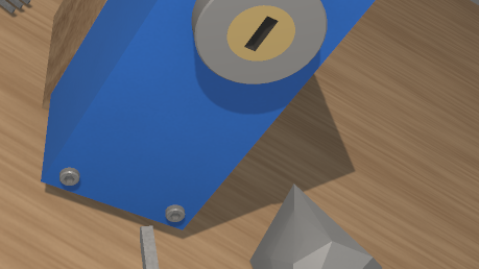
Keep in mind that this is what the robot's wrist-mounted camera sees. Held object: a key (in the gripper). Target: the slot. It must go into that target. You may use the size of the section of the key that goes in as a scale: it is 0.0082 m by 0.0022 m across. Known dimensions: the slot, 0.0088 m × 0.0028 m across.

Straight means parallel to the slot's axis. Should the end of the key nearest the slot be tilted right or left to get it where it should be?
right
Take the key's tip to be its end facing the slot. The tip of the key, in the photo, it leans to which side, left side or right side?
left
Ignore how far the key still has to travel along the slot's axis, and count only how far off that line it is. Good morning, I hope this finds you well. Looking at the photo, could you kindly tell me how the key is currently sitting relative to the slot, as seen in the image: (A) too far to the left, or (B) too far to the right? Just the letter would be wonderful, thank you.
A
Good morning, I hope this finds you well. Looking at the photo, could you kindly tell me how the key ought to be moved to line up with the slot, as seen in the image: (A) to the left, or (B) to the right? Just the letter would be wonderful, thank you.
B
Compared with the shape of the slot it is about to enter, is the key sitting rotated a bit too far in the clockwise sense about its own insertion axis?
No
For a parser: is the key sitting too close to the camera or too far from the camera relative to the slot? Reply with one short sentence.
It is too far from the camera.
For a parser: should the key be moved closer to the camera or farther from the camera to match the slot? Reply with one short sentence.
It should be moved closer to the camera.
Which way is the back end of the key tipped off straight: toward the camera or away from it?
The back end is tipped toward the camera.
